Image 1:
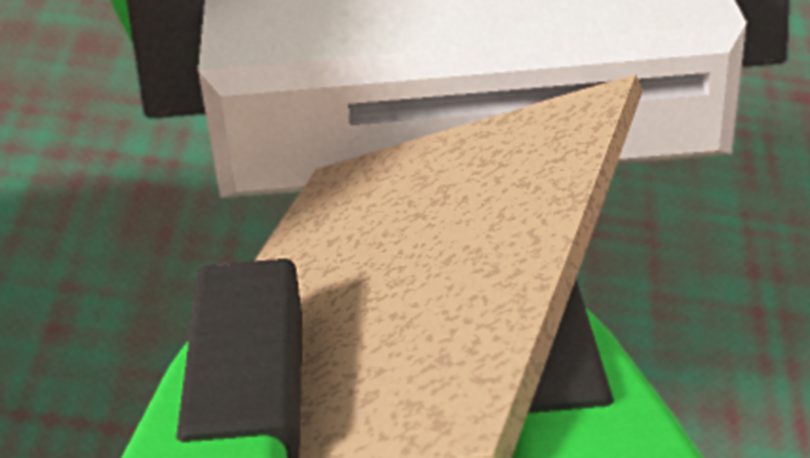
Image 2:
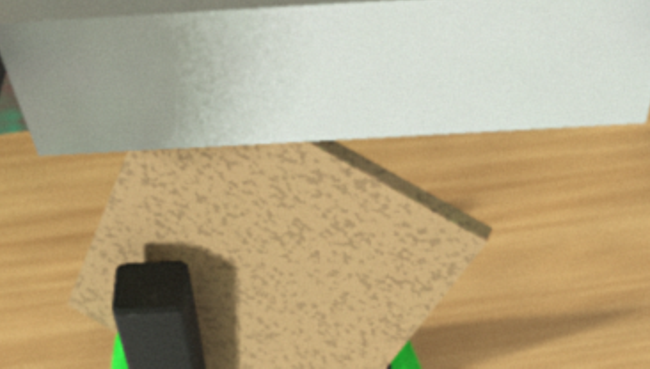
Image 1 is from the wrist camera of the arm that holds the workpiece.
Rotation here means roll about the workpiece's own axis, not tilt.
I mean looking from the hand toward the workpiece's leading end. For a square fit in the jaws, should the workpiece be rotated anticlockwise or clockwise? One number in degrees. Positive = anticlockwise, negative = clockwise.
-24
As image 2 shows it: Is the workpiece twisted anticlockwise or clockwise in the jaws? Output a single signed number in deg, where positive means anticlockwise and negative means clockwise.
-24
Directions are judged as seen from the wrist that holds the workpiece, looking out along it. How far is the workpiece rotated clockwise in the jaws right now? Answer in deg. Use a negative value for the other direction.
-24
